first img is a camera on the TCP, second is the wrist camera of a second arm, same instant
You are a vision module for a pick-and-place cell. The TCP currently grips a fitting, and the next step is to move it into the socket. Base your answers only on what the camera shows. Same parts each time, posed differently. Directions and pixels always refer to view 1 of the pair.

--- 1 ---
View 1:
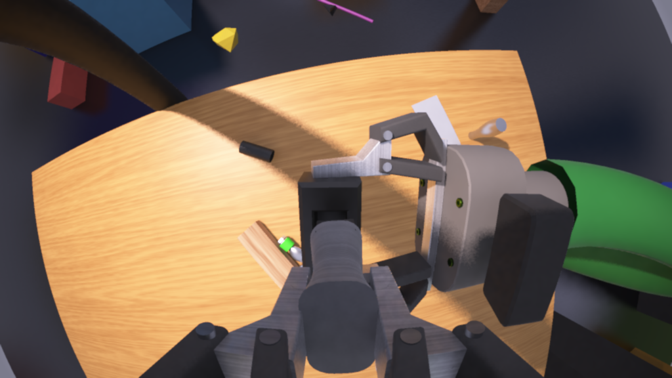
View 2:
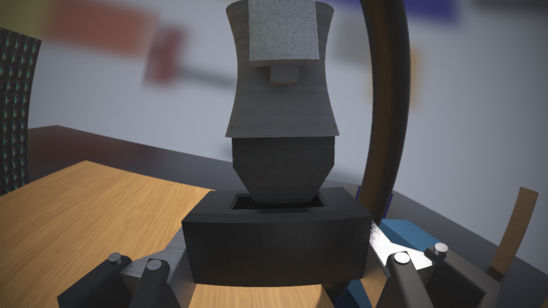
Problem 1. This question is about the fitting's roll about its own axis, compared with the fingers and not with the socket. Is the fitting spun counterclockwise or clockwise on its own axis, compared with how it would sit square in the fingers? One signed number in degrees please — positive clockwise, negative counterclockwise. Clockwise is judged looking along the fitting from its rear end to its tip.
-2

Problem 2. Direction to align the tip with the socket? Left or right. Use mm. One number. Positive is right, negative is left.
-2.6

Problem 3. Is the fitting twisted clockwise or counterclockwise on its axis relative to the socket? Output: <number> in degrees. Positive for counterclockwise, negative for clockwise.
+2

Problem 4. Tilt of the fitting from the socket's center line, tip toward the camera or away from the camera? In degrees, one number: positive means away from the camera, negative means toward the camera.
+1

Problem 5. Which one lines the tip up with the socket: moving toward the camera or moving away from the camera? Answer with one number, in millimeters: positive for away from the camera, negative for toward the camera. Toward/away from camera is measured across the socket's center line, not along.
+1.6
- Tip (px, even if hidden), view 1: (336, 240)

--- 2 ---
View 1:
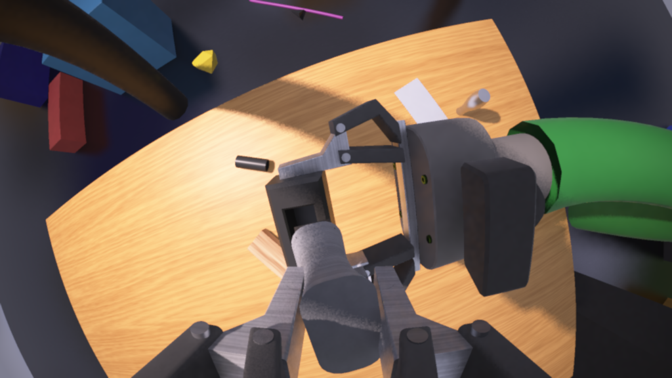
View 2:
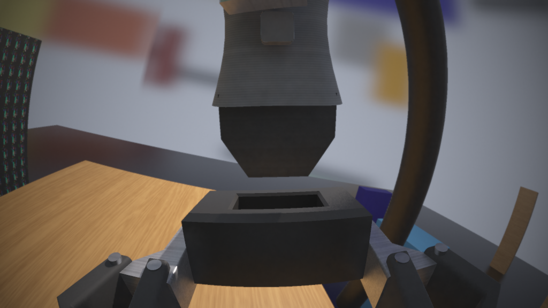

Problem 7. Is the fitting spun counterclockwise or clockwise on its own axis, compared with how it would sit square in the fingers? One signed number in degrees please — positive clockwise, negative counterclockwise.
-11

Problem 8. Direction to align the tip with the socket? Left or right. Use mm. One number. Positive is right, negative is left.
-5.9

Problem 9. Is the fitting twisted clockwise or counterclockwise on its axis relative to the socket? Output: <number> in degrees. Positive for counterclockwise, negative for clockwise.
0

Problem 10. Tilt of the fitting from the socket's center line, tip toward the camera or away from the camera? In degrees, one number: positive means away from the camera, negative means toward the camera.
+6

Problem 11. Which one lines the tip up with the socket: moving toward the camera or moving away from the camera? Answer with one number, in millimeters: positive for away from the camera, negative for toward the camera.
+2.8
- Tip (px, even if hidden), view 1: (315, 243)

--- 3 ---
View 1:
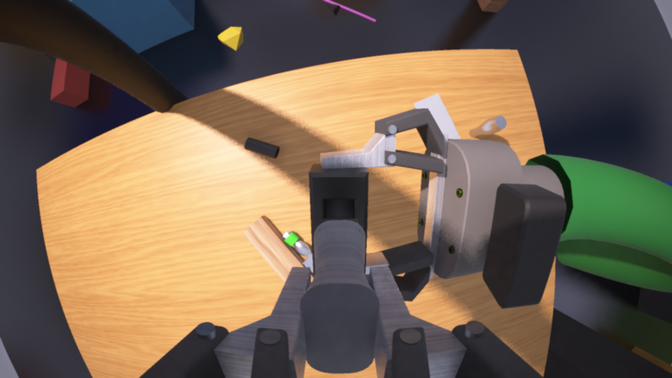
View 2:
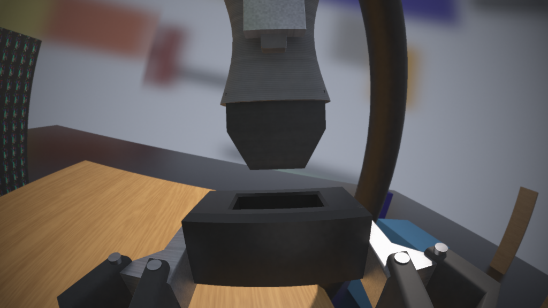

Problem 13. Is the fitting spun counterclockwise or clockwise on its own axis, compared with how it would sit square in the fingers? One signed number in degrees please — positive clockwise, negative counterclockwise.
0

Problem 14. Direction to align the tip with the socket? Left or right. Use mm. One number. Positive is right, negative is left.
0.0

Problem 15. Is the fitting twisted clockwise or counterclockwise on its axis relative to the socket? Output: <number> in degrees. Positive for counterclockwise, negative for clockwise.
0

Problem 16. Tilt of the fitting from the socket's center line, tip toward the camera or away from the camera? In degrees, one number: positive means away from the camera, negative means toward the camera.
0

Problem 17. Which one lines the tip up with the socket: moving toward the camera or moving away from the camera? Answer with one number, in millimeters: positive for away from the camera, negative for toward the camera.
0.0
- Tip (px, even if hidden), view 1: (339, 238)

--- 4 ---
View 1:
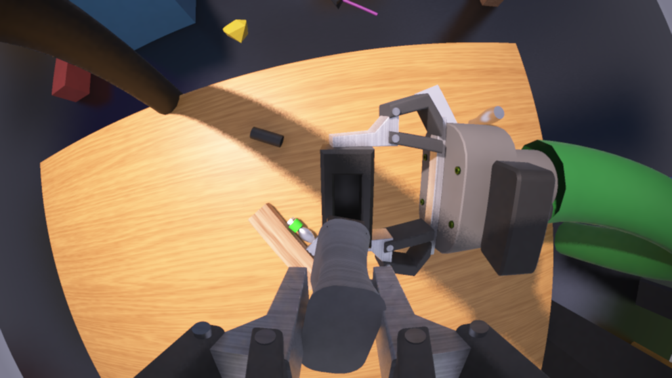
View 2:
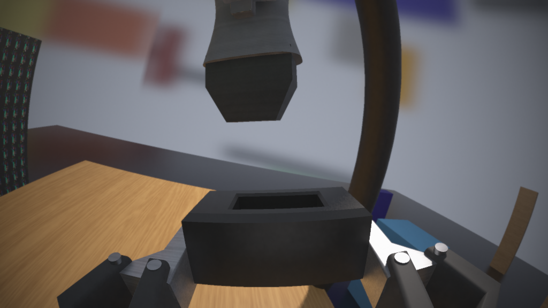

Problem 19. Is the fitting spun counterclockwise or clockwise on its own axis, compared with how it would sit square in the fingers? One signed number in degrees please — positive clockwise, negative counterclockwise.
+12

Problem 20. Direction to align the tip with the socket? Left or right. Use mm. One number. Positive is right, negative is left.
+5.2

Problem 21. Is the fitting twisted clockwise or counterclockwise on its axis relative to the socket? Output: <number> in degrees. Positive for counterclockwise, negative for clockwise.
-12

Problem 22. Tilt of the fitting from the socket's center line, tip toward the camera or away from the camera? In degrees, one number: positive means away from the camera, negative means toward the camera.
0

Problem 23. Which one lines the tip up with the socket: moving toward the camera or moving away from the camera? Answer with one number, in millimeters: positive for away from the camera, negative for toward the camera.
-7.4
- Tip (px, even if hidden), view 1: (339, 236)

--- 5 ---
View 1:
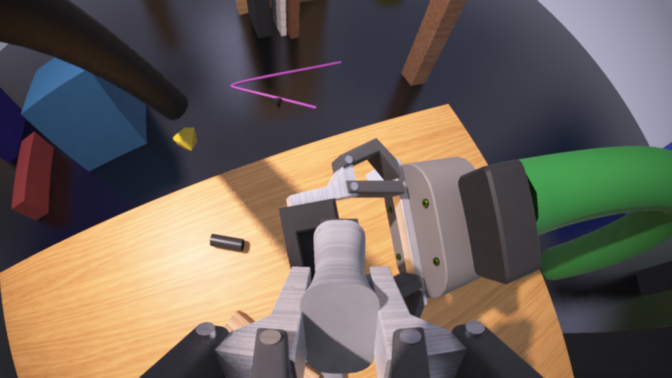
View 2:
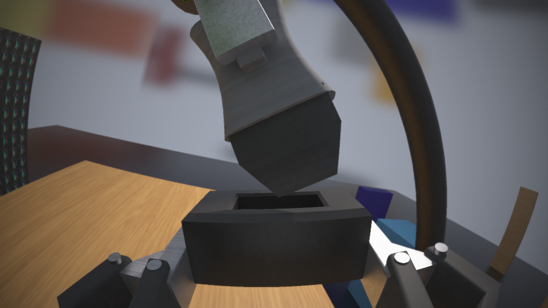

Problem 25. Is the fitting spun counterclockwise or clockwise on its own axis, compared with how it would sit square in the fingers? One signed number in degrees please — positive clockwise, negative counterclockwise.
0

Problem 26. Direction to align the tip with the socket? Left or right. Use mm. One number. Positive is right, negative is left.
-8.9

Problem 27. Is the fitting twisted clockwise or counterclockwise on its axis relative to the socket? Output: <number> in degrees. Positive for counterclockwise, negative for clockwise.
-9

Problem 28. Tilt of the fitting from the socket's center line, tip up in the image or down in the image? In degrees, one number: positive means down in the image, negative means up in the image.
-23

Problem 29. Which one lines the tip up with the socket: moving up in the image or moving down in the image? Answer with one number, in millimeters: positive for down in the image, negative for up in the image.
+10.8
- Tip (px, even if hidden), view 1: (339, 238)
